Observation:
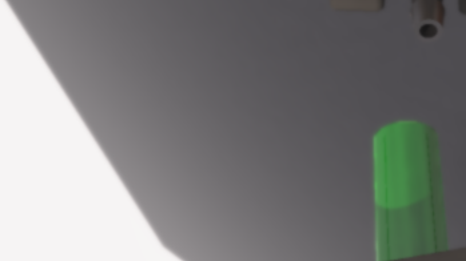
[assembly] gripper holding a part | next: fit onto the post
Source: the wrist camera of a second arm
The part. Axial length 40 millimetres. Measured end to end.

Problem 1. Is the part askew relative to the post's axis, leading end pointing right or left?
left

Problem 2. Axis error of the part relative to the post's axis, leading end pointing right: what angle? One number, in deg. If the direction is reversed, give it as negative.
-2.4

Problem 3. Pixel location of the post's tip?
(428, 31)

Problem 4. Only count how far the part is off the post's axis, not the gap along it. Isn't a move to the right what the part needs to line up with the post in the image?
Yes

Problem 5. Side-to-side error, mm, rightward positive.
-3.4 mm

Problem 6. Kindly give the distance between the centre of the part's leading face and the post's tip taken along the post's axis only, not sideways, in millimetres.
16.0 mm

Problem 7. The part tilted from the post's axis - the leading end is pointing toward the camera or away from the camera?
toward

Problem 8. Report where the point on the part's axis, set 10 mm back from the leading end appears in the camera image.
(409, 206)

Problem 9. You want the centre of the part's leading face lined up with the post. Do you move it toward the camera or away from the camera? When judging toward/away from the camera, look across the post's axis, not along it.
toward

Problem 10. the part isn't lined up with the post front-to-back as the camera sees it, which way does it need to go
forward, toward the camera

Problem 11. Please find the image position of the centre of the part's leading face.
(405, 137)

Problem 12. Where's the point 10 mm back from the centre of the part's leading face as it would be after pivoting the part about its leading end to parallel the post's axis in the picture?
(405, 199)

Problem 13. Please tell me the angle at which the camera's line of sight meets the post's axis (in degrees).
38.5 degrees

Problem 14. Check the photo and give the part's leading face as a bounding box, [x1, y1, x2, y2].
[374, 119, 437, 153]

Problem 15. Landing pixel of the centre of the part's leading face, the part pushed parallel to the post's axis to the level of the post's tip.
(405, 57)

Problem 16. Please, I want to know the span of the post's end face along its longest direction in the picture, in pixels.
29 px

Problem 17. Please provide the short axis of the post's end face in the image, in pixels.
23 px

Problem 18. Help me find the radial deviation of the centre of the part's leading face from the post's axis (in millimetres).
5.9 mm
